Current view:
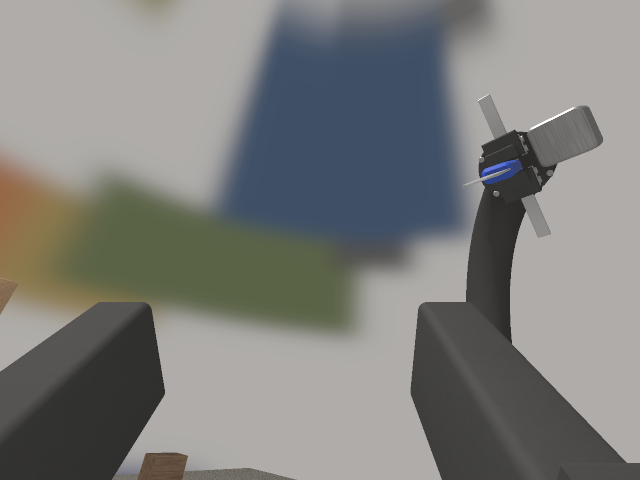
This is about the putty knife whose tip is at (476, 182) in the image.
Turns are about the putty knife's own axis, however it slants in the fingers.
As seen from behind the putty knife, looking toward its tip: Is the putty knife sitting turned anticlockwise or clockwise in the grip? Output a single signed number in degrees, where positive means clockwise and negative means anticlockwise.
-5
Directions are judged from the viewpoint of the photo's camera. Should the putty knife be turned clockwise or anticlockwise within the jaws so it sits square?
anticlockwise
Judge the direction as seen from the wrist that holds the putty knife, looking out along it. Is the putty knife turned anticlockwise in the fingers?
yes
